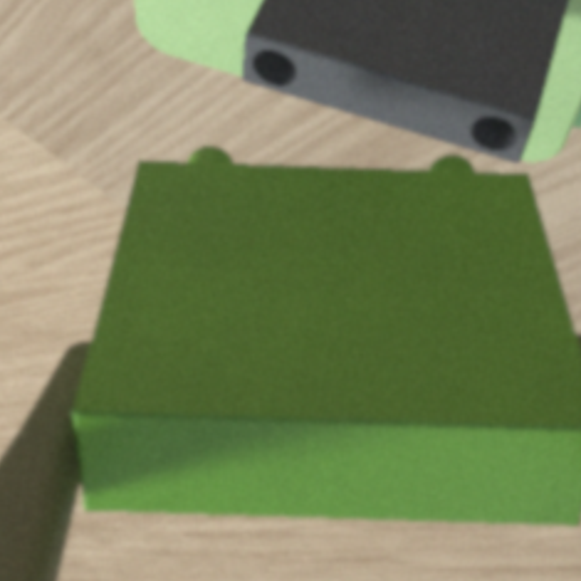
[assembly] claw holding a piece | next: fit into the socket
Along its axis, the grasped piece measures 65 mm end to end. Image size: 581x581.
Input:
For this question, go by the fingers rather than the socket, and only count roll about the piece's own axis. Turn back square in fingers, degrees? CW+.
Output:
-3°
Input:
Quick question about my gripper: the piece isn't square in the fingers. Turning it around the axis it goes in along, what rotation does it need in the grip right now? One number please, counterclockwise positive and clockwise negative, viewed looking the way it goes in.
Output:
3°
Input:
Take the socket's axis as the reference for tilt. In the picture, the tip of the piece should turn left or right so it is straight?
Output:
right
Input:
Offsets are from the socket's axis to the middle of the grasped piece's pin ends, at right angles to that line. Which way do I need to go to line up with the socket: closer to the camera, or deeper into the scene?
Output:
Closer to the camera.
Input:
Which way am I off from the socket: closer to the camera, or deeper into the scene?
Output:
Deeper into the scene.
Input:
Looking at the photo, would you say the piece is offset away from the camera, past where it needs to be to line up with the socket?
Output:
Yes
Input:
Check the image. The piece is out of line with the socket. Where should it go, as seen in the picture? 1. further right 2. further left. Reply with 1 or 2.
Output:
1
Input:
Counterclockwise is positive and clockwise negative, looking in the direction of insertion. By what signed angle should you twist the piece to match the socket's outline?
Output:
-7°
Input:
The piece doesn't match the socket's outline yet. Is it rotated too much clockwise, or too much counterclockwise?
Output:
It's rotated too much counterclockwise.
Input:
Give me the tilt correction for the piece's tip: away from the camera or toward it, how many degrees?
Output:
Toward the camera, 23°
